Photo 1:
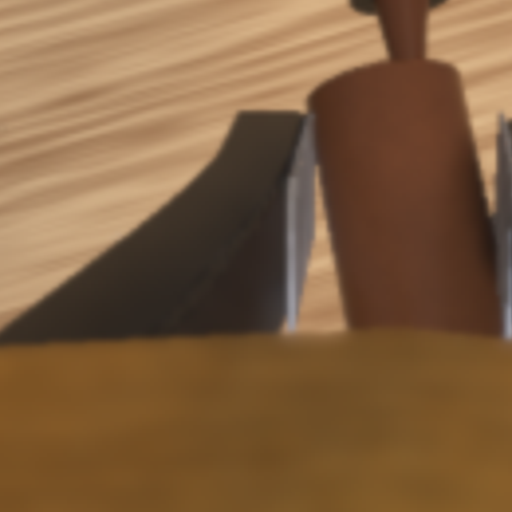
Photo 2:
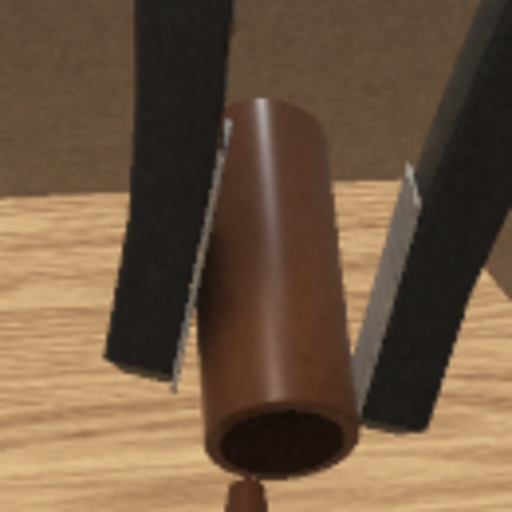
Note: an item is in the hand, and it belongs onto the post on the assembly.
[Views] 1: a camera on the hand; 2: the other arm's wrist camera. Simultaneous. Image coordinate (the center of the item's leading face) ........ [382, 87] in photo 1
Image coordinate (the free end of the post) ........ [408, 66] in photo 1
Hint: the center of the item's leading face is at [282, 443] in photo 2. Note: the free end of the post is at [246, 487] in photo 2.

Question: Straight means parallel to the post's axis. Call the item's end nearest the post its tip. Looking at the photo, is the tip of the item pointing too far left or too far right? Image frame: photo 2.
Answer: It's pointing too far right.
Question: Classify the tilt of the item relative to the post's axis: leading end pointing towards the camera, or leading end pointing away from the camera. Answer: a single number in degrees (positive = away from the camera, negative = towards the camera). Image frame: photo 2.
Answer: +1
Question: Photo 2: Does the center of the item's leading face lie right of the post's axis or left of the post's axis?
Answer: Right
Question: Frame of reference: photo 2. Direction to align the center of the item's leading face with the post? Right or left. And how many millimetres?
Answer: 3.9 mm left
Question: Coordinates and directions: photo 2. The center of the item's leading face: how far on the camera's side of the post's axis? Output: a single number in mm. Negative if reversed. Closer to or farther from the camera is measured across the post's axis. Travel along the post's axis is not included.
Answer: +3.4
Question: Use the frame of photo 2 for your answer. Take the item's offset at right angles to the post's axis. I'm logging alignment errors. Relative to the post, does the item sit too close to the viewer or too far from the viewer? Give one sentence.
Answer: It sits too close to the viewer.
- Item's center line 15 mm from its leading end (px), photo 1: [408, 219]
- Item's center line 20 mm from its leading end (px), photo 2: [269, 292]
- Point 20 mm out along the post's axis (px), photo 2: [248, 336]
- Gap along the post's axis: 3.7 mm
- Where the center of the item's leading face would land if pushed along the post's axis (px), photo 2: [282, 473]
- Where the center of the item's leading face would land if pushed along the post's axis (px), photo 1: [379, 56]
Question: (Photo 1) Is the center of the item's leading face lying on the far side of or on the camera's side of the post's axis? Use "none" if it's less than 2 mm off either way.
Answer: Camera's side
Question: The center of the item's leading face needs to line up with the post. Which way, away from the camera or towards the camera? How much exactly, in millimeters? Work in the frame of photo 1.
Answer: 4.1 mm away
